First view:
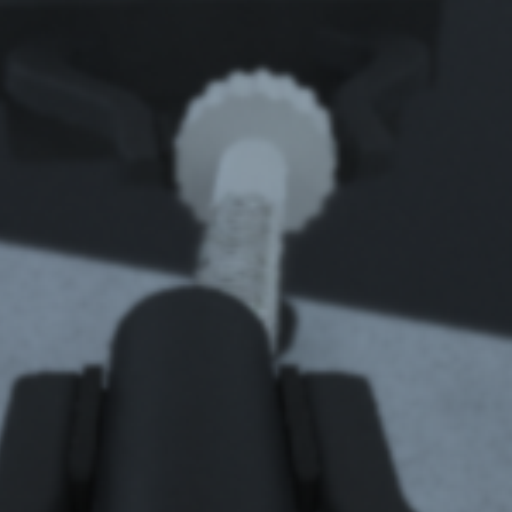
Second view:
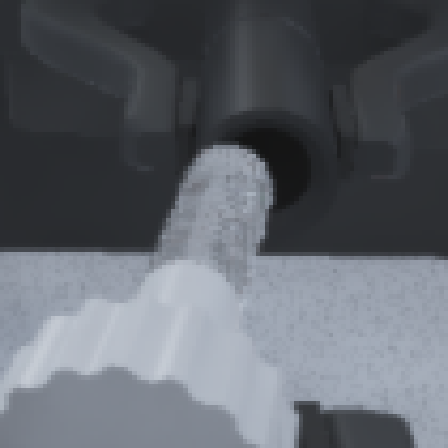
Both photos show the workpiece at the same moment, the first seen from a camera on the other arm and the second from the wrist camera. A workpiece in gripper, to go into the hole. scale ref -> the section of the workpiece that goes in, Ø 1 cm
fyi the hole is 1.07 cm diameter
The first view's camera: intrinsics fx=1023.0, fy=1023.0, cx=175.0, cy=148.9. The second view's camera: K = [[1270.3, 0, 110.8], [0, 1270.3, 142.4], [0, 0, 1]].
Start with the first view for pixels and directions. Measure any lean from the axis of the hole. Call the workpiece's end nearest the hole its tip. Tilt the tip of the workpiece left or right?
Right
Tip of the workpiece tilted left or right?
Left
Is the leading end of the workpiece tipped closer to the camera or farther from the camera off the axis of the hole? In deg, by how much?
Closer, 1°
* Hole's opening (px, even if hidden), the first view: (190, 355)
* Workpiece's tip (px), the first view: (228, 341)
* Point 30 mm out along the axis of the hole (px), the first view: (187, 225)
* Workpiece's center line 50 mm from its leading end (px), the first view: (254, 159)
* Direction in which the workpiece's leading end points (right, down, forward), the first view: [-0.13, 0.38, -0.92]
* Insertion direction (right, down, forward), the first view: [0.00, 0.38, -0.92]
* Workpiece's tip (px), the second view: (229, 184)
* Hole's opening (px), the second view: (265, 176)
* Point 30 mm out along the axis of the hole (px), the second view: (270, 311)
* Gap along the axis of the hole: 0.003 m
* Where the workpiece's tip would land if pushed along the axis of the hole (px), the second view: (229, 175)
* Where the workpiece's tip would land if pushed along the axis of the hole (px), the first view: (229, 355)
